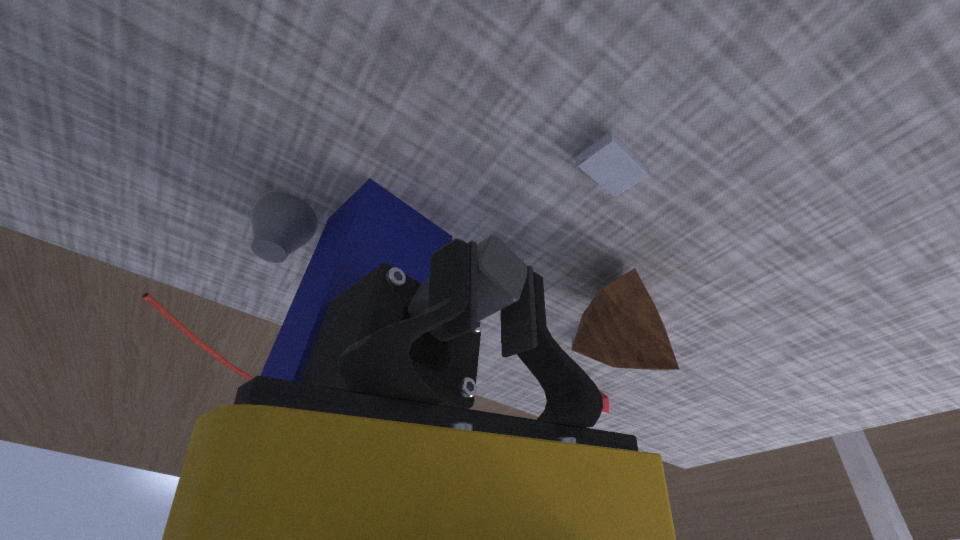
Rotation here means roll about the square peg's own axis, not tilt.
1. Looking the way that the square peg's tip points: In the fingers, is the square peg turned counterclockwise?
No
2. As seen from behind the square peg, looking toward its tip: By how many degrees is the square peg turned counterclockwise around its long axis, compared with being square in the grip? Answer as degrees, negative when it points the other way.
-27.2
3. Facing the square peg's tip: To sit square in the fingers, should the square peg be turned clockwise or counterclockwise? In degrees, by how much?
Clockwise, 27.2 degrees
